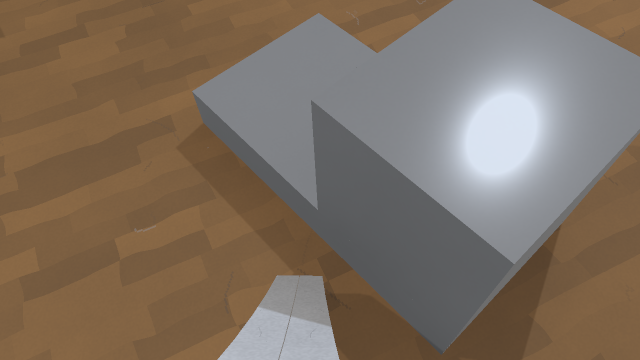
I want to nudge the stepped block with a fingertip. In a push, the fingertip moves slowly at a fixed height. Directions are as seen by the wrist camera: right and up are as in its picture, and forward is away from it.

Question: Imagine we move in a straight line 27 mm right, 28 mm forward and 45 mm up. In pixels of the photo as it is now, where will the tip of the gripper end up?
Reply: (381, 136)

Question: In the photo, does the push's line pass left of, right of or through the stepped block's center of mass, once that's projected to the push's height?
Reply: Left of it

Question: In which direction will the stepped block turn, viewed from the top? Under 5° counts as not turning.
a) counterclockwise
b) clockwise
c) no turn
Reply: b

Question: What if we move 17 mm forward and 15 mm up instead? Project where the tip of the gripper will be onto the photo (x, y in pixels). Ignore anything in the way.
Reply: (302, 228)

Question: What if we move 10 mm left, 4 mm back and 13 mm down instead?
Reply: (261, 338)

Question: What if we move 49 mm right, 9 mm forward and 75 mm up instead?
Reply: (463, 32)

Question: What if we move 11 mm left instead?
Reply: (261, 287)

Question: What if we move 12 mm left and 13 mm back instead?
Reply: (251, 299)

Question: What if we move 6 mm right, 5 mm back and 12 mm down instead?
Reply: (321, 336)
